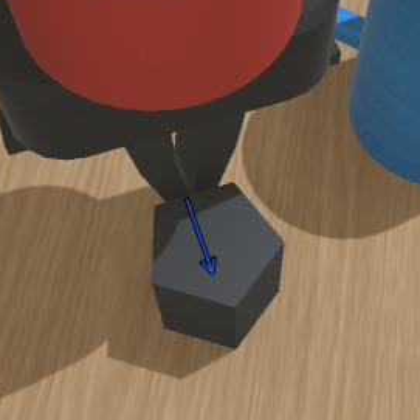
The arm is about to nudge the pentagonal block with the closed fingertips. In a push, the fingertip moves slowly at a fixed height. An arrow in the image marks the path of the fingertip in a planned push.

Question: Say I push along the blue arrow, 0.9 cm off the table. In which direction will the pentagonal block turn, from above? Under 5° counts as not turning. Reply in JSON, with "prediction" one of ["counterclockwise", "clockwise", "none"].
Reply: {"prediction": "none"}
